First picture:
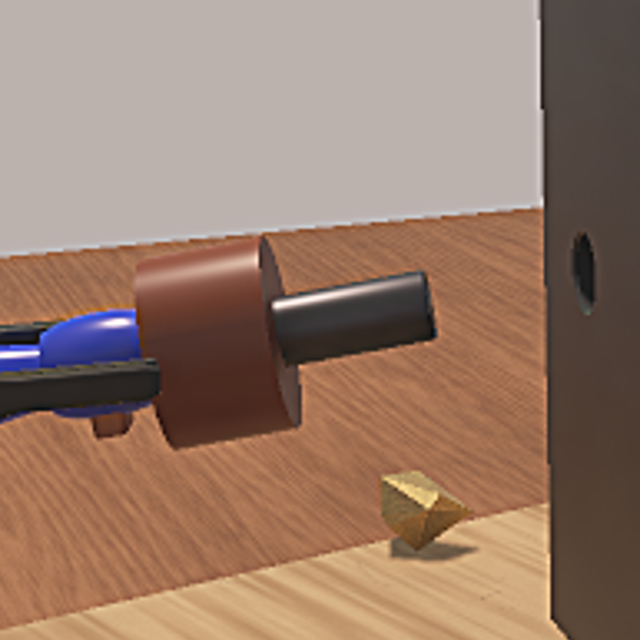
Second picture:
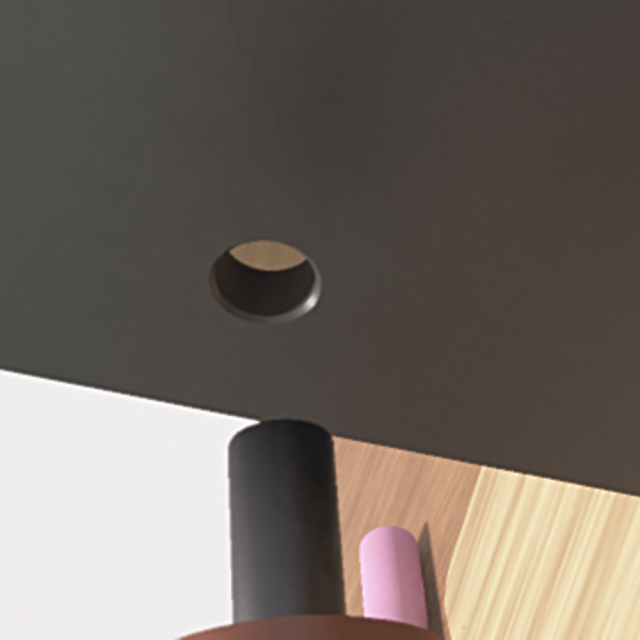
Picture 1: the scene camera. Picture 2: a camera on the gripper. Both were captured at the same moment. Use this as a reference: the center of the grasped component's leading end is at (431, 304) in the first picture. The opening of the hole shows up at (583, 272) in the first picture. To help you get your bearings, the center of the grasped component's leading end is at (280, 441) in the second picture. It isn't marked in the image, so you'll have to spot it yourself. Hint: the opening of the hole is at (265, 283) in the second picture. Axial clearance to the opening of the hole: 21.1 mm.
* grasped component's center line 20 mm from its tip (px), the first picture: (281, 332)
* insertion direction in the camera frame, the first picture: [0.98, -0.08, 0.20]
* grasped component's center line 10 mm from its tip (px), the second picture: (286, 550)
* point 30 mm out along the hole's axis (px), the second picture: (242, 525)
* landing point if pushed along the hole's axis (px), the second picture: (292, 281)
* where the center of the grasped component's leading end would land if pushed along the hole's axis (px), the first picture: (586, 292)
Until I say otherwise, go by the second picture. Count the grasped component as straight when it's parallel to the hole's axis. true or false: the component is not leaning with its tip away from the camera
true
